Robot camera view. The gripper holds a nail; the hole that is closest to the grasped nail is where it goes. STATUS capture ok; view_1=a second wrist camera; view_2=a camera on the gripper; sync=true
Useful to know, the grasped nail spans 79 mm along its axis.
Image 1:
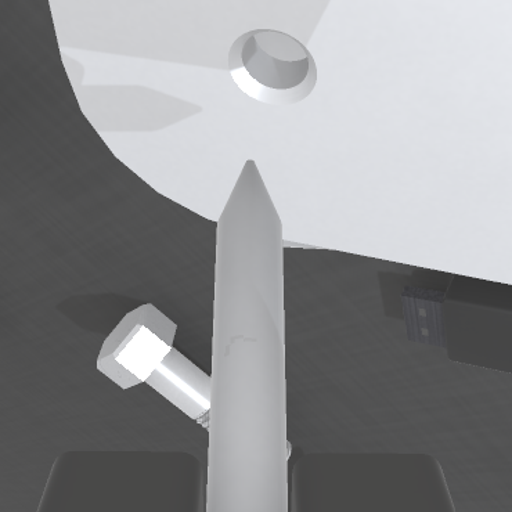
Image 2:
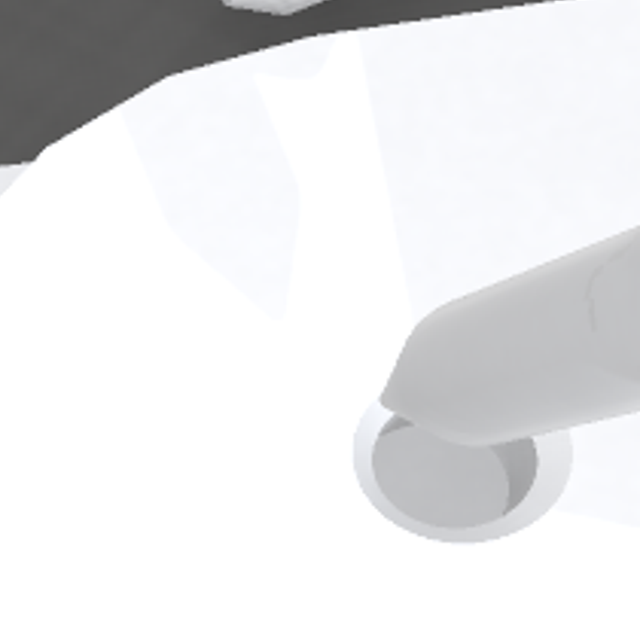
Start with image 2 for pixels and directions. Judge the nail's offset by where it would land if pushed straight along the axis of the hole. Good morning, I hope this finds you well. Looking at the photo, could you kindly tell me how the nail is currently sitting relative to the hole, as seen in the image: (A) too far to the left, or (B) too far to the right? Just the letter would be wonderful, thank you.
A
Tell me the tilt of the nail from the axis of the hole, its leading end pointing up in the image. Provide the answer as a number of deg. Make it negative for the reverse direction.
14
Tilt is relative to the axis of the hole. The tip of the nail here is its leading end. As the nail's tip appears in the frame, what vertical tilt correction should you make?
Tip tilted down
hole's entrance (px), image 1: [272, 68]
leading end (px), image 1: [250, 163]
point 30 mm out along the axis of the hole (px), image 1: [176, 335]
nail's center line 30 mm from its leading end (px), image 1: [247, 439]
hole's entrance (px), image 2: [460, 452]
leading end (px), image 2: [390, 399]
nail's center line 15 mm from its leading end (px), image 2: [568, 343]
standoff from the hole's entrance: 7.5 mm
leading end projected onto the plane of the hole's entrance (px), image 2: [345, 460]
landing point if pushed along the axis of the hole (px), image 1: [270, 106]
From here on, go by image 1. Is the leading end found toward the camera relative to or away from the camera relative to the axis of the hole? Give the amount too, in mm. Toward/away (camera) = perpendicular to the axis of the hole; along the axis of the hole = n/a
away, 4.3 mm
